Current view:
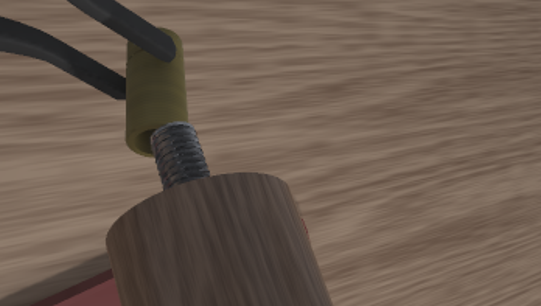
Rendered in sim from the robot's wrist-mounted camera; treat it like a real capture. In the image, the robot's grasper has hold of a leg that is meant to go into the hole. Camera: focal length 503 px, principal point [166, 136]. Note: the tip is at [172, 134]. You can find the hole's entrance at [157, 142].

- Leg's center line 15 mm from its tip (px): [197, 215]
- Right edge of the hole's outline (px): [181, 141]
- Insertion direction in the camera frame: [-0.04, -0.83, 0.56]
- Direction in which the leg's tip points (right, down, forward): [-0.24, -0.81, 0.54]
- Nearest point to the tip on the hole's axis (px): [158, 156]
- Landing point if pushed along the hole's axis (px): [171, 119]
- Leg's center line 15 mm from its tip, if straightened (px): [176, 217]
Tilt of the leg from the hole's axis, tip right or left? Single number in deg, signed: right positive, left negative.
-12.0
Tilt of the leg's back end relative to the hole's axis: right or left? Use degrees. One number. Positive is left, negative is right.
-12.0
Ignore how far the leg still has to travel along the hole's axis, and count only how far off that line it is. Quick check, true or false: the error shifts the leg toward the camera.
True
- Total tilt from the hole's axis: 12.0°
